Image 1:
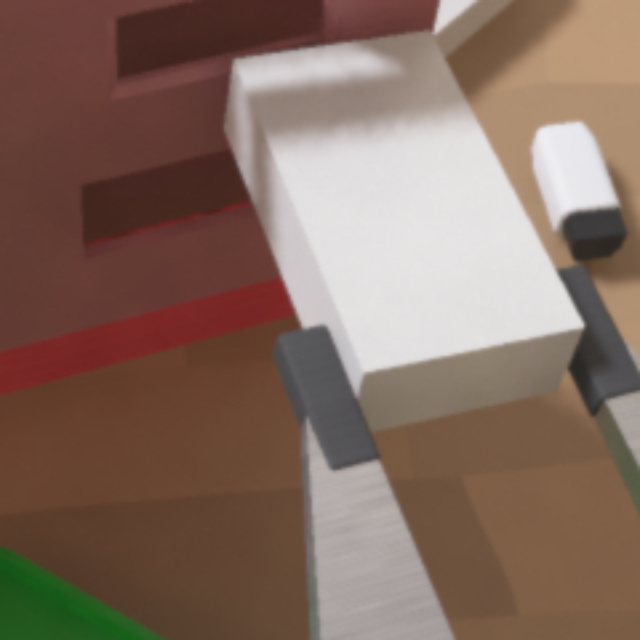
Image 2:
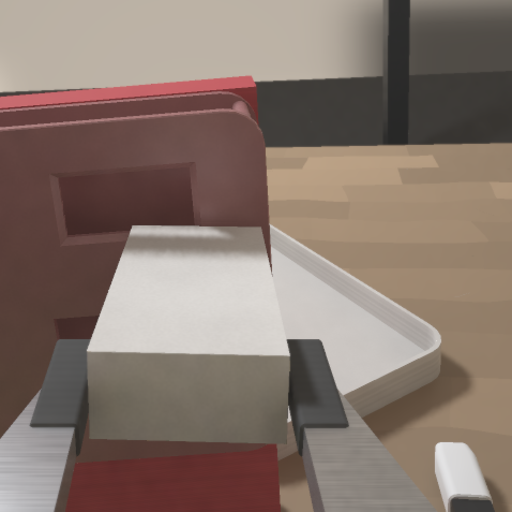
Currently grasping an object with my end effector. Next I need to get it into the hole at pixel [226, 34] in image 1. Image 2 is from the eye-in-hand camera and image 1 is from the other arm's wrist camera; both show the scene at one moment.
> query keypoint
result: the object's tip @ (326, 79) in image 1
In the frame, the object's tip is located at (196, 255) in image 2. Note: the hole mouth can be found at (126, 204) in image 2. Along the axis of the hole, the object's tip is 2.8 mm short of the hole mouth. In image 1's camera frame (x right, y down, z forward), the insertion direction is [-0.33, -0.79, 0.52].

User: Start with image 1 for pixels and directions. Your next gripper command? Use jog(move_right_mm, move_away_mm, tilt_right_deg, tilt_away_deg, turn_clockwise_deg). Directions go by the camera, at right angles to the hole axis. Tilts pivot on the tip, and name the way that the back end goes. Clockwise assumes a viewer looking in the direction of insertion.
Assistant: jog(-13.7, -22.4, 0, 6, -5)

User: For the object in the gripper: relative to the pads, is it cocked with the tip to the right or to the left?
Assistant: right

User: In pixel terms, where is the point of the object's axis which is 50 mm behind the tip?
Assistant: (420, 284)

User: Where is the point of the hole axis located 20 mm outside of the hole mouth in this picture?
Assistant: (262, 121)

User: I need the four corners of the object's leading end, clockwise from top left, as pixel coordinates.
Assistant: (233, 59), (429, 30), (412, 98), (223, 128)

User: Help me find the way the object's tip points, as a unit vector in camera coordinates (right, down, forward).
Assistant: [-0.31, -0.73, 0.62]

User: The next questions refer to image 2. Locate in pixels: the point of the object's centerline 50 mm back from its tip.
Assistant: (191, 341)

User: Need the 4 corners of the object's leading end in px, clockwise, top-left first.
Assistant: (132, 225), (261, 226), (259, 285), (133, 283)

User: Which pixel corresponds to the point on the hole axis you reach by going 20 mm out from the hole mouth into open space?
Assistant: (119, 234)

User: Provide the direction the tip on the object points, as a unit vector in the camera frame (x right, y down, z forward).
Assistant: [0.04, -0.18, 0.98]

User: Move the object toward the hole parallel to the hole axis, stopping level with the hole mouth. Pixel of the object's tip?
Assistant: (196, 251)

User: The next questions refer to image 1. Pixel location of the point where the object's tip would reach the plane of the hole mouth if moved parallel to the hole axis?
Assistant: (321, 68)

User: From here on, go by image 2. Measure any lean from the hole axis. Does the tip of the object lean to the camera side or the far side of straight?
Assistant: It leans to the far side, by 6°.

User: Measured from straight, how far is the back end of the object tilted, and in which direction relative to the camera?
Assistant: 6°, toward the camera
